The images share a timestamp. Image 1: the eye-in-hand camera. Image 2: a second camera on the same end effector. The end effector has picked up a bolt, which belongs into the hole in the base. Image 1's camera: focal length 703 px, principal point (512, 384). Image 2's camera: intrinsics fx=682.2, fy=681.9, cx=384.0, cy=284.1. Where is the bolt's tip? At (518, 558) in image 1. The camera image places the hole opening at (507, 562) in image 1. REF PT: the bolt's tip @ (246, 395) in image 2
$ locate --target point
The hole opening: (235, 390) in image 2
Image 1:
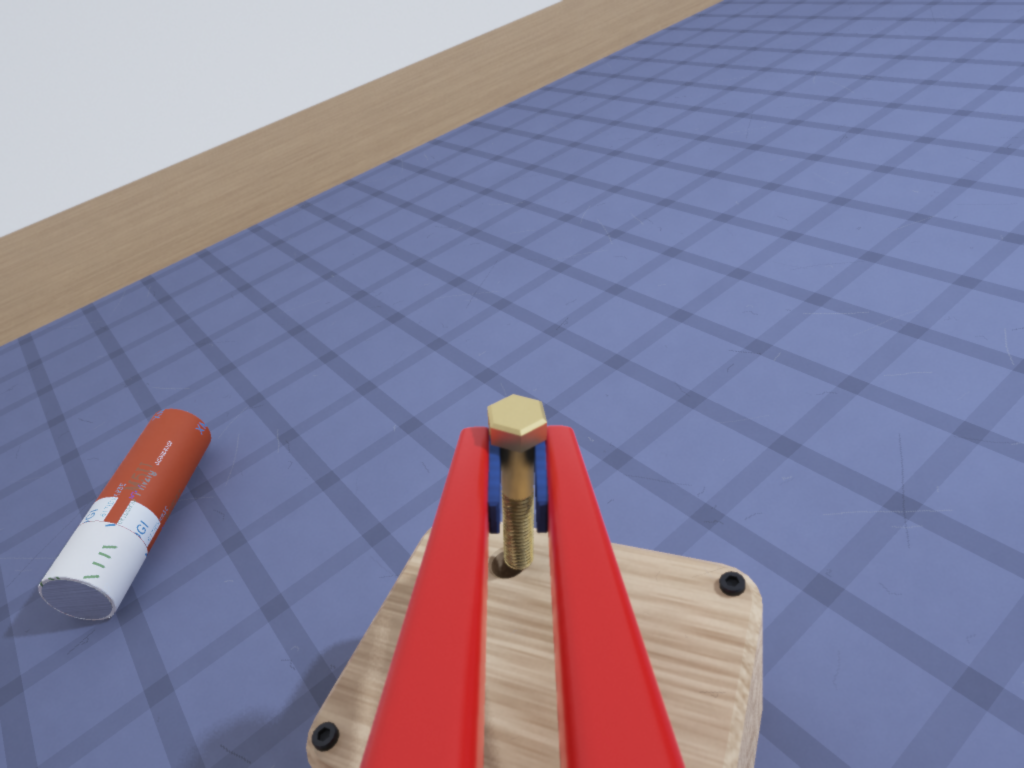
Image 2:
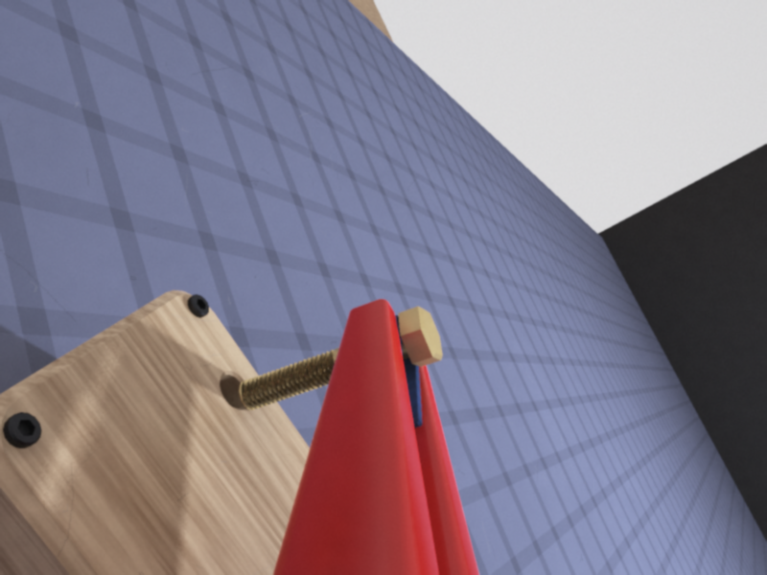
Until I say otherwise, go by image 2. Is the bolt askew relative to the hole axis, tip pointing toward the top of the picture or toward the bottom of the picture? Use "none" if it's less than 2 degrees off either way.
Up

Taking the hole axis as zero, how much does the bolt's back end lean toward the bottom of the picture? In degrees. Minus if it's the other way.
9

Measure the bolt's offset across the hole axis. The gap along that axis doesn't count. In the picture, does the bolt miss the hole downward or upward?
It misses downward in the picture.

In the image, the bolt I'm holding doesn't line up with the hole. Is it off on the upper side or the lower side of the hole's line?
lower

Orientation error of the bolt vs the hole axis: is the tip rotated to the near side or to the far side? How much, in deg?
7 degrees to the near side

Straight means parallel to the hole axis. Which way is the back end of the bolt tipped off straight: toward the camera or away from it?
The back end is tipped away from the camera.

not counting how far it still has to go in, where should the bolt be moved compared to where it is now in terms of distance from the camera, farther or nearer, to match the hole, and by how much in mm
nearer, 1 mm

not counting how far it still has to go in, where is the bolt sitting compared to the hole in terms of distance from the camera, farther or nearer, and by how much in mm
farther, 1 mm
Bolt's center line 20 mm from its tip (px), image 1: (517, 488)
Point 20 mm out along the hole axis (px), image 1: (483, 495)
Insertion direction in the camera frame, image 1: [0.22, 0.77, 0.61]
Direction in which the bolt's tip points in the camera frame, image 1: [0.01, 0.79, 0.61]
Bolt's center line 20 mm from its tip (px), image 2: (340, 363)
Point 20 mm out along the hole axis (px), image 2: (316, 344)
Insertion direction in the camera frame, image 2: [-0.81, 0.46, 0.37]
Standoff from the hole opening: 0.001 m
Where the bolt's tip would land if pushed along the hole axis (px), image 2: (244, 397)
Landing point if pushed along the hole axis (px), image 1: (519, 560)

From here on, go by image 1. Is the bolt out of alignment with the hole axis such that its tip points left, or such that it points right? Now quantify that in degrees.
11 degrees left

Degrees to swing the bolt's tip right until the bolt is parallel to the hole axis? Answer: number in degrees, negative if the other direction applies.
11
